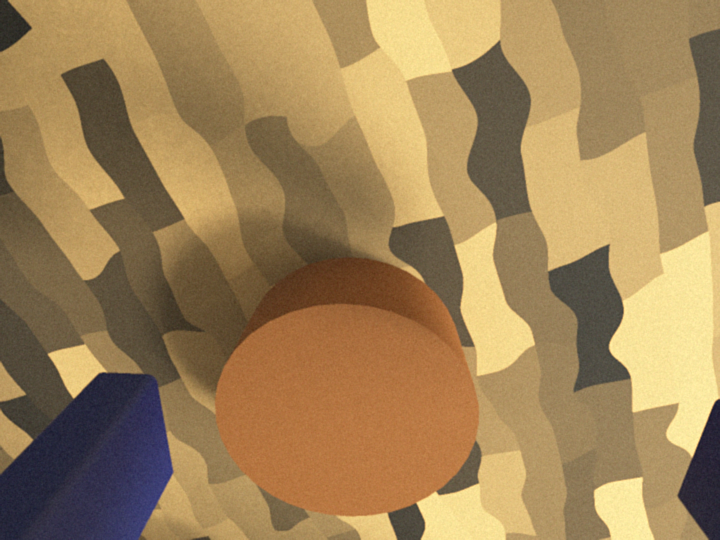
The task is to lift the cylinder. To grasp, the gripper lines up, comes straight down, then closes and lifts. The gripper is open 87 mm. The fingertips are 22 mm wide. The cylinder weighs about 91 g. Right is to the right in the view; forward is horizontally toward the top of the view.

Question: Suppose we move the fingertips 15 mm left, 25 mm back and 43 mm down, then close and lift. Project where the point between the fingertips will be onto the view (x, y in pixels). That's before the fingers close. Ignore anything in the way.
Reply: (350, 394)

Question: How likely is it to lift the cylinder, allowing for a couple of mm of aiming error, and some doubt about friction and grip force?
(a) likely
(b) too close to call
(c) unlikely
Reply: a
